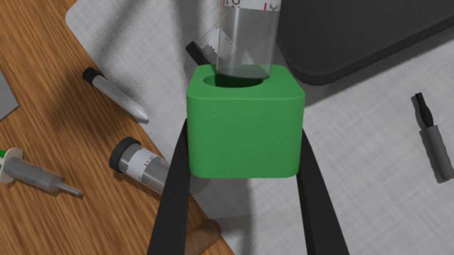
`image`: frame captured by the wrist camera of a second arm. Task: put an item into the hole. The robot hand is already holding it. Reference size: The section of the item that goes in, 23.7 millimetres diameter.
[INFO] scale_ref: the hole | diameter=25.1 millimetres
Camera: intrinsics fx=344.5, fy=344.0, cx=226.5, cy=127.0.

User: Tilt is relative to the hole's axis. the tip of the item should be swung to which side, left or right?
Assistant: right
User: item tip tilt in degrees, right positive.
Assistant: -5
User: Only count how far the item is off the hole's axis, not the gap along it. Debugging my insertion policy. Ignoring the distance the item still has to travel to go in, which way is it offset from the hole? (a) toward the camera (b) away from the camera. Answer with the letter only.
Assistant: b
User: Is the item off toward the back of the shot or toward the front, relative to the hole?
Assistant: Toward the back
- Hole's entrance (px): (233, 79)
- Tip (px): (243, 73)
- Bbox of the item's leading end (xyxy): [218, 67, 267, 79]
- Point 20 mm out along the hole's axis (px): (233, 30)
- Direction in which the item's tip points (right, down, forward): [-0.09, 0.92, 0.37]
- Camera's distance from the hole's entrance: 14.5 cm
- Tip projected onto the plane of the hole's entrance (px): (243, 75)
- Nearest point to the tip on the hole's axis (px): (233, 77)
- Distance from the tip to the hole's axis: 9 mm
